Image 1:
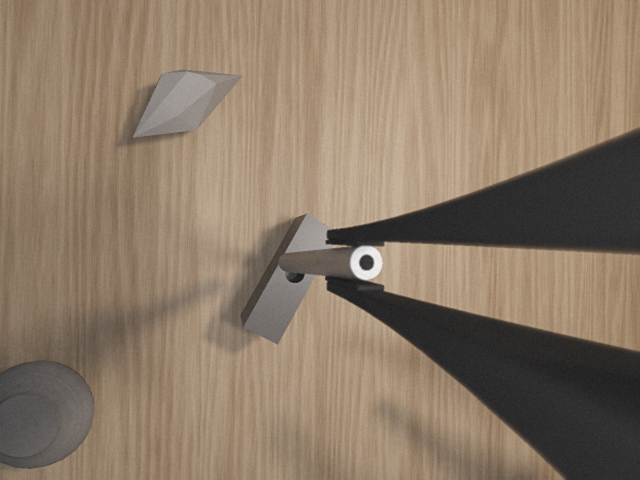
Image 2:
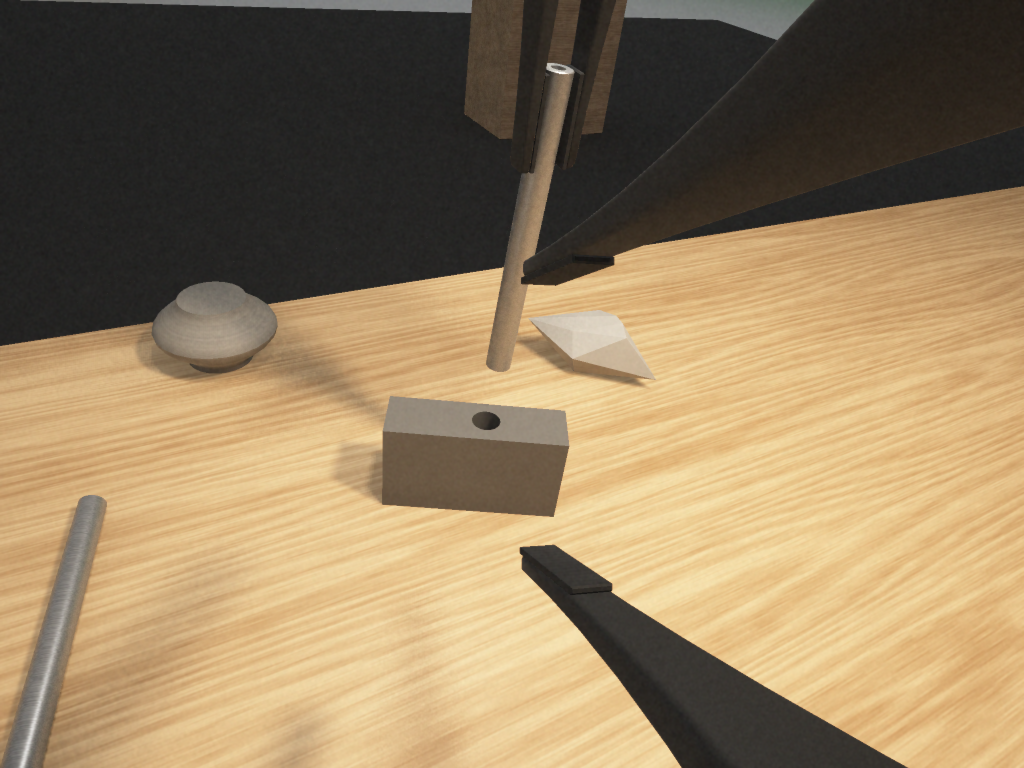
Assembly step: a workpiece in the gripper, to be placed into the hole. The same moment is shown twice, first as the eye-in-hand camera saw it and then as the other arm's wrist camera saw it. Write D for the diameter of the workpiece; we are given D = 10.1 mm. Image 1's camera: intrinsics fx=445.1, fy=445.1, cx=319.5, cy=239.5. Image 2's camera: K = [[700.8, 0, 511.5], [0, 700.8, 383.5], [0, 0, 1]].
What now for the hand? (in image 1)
Tilt the workpiece's rear end 3° to the left and 2° toward the bottom of the picture, pivoting on its tip. Move the workpiece 0.0074 m to the right and 0.0072 m toward the bottom of the picture. Then guide it straight in.
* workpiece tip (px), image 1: x=288, y=262
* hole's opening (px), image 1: x=295, y=273
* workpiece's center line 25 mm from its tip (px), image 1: x=298, y=262
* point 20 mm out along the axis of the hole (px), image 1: x=301, y=275
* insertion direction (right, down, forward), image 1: [-0.22, 0.01, 0.98]
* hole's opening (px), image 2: x=486, y=420
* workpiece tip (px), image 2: x=498, y=364
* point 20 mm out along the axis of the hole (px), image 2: x=490, y=382
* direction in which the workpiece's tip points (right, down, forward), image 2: [-0.17, 0.77, 0.61]
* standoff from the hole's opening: 0.0219 m
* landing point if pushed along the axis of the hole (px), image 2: x=492, y=406
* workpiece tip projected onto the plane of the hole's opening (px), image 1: x=282, y=260
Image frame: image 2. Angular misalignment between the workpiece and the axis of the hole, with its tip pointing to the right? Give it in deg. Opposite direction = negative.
-3
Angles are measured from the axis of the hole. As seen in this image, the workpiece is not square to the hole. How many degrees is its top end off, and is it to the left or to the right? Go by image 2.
3 degrees, to the right
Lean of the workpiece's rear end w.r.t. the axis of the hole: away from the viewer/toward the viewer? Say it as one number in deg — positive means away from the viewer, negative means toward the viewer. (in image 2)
-1
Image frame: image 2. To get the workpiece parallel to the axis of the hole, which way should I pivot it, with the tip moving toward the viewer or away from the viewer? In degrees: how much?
1° toward
